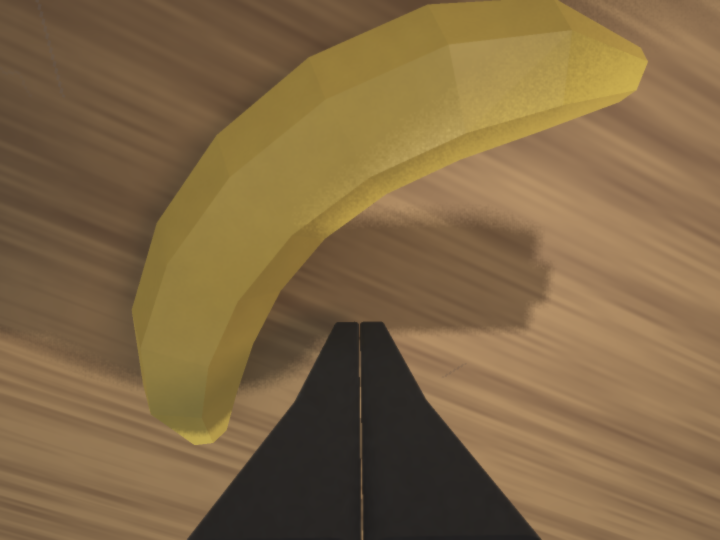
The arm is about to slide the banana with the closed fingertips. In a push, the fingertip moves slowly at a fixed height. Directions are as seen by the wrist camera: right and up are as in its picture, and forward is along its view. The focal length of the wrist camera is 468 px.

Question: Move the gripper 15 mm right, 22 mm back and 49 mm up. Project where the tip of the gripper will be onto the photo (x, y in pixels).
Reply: (432, 98)

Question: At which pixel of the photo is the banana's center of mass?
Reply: (302, 215)

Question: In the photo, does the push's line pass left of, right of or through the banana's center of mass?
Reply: Right of it

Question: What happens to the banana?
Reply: It slides, and turns counterclockwise by about 15° (seen from above).
